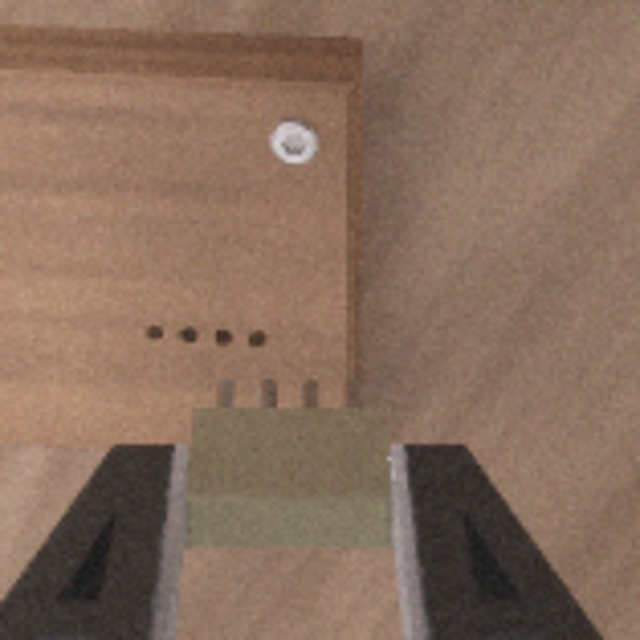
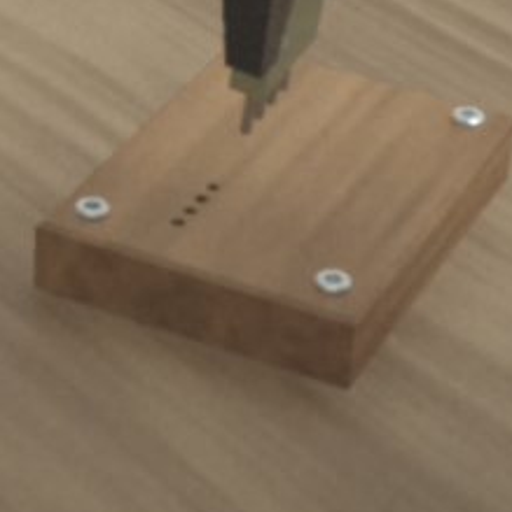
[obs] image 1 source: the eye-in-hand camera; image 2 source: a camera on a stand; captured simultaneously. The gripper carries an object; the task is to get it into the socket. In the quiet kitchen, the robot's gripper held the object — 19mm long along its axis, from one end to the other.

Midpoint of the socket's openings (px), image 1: [206, 337]
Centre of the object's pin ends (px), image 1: [289, 385]
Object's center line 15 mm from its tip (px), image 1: [289, 489]
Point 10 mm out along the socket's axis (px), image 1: [189, 399]
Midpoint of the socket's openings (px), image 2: [195, 203]
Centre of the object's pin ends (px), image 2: [263, 109]
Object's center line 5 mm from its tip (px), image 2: [270, 76]
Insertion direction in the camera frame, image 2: [-0.01, 0.83, 0.56]
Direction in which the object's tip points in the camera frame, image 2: [-0.06, 0.73, 0.68]
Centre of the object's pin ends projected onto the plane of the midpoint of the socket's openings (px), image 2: [249, 271]
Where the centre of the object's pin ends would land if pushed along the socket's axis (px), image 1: [317, 234]
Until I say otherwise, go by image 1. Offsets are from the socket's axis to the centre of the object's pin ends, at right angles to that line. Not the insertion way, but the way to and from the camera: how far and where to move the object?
15 mm farther from the camera
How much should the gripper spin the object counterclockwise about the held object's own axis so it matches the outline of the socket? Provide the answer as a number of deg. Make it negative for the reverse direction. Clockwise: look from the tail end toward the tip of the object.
0
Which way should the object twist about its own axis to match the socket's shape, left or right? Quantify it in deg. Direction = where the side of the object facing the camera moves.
0 degrees
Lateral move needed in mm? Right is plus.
-8 mm
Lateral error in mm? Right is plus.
8 mm
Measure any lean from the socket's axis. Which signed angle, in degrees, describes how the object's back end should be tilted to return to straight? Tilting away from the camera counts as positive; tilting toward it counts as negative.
+8°
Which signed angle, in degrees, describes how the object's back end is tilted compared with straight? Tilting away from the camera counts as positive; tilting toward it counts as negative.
-8°
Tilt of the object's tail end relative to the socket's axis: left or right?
Right
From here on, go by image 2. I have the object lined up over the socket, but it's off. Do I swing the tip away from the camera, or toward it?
Toward the camera.
